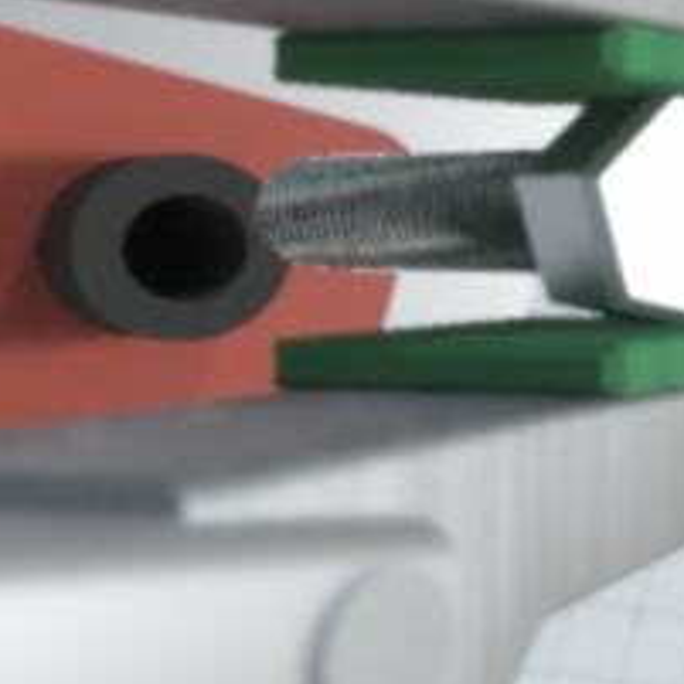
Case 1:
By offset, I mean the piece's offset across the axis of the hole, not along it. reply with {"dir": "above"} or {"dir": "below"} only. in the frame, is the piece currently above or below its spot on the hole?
{"dir": "above"}
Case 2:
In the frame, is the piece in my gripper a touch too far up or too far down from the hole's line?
up
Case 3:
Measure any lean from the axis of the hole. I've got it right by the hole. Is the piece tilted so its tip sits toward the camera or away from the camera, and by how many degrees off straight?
Tip toward the camera, 5°
